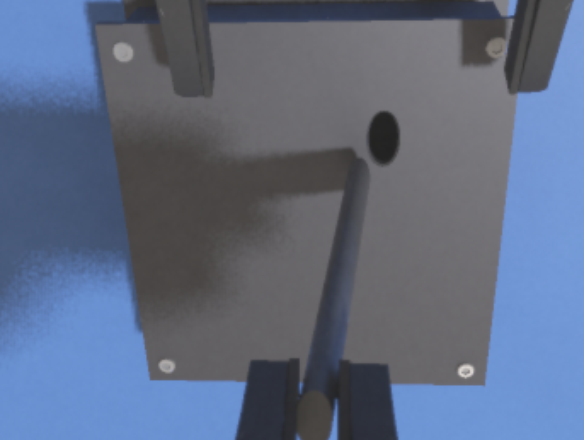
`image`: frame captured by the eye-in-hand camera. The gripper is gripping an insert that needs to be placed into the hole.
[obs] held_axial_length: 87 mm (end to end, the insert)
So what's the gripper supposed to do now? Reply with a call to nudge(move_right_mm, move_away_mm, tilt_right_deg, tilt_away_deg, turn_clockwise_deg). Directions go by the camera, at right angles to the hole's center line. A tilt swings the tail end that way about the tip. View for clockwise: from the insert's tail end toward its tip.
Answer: nudge(5.5, -6.6, 3, 1, -2)
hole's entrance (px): (383, 139)
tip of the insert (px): (358, 180)
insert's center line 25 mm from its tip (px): (349, 228)
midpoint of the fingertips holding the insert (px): (318, 379)
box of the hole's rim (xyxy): [368, 113, 398, 164]
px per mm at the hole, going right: 4.5
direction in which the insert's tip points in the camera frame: [0.13, -0.54, 0.83]
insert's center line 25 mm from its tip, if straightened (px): (356, 231)
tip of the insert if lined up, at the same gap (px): (383, 151)
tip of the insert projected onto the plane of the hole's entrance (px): (358, 167)
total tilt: 4°
